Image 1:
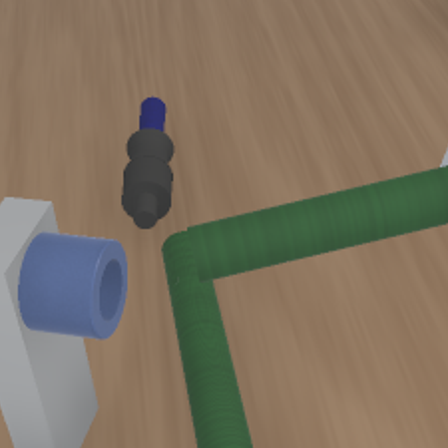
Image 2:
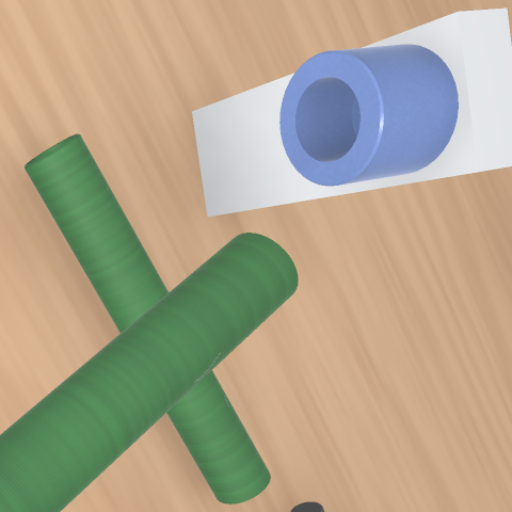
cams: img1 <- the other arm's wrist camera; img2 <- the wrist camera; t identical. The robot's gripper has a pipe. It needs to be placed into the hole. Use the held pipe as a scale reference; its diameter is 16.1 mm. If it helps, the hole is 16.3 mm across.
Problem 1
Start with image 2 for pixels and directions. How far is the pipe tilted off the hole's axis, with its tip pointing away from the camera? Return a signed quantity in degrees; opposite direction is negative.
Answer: +7
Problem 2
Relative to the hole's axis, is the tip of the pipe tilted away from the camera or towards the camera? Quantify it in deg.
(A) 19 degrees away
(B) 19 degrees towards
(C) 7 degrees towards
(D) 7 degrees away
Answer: D
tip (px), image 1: (193, 255)
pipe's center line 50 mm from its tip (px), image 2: (93, 416)
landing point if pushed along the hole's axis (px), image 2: (315, 256)
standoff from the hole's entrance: 14.0 mm
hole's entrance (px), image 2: (326, 120)
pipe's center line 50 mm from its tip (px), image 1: (366, 214)
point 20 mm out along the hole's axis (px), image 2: (244, 130)
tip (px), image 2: (261, 267)
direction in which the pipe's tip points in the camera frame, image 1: [-0.97, 0.23, -0.02]
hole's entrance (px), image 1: (111, 290)
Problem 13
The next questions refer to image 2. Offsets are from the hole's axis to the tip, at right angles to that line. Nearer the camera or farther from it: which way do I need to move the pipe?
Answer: Nearer the camera.
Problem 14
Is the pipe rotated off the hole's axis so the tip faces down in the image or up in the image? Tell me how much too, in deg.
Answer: up, 23 degrees
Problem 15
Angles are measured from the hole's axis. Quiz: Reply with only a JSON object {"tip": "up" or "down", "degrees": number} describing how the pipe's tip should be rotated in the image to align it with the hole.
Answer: {"tip": "down", "degrees": 23}
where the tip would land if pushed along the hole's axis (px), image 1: (146, 249)
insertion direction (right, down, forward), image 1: [-0.97, -0.12, 0.20]
